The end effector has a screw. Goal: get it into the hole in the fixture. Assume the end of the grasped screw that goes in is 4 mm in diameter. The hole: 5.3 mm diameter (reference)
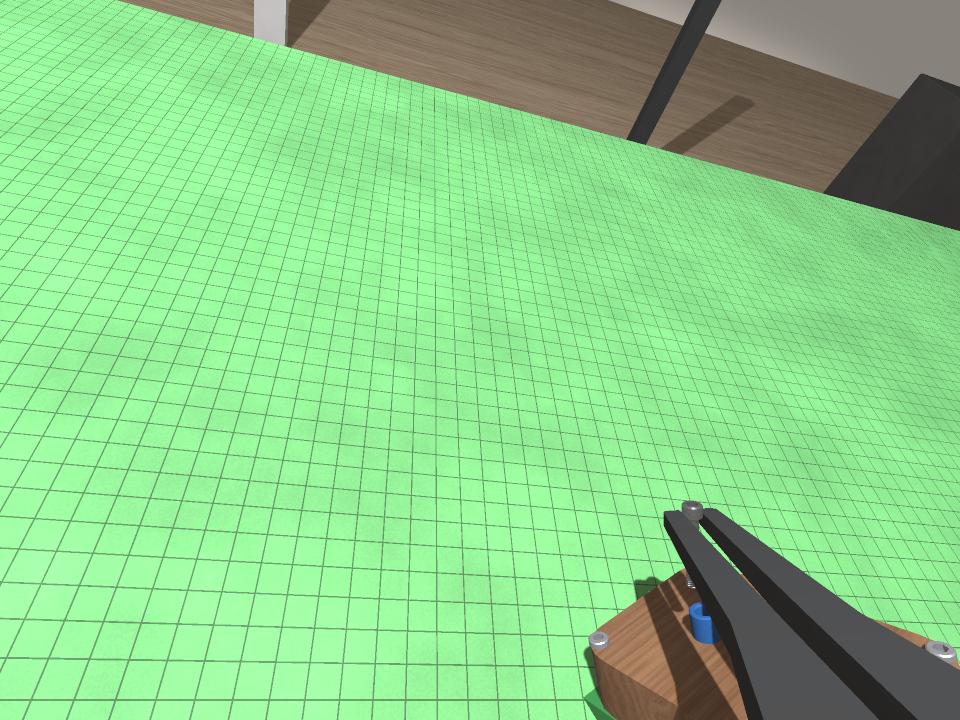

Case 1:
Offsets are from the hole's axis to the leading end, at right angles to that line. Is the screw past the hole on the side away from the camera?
No

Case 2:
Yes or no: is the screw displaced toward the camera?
Yes

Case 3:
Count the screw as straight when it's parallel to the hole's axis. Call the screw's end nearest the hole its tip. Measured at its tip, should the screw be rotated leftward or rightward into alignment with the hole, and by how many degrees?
Rightward, 7°

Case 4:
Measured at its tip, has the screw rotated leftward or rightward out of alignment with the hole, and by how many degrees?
Leftward, 7°

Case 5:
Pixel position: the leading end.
(692, 585)

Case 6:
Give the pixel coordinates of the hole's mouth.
(703, 610)

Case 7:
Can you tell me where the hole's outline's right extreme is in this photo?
(712, 610)

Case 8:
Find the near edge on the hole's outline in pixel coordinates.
(704, 615)

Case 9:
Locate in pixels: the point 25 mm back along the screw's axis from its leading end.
(692, 509)

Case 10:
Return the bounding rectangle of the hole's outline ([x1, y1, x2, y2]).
[694, 605, 712, 615]

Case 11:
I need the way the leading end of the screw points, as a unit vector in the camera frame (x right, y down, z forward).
[0.07, 0.99, 0.15]

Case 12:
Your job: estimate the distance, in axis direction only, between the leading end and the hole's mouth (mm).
9.4 mm

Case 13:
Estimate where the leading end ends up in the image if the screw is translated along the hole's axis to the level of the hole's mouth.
(697, 612)

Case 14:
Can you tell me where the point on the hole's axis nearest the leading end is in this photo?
(699, 582)
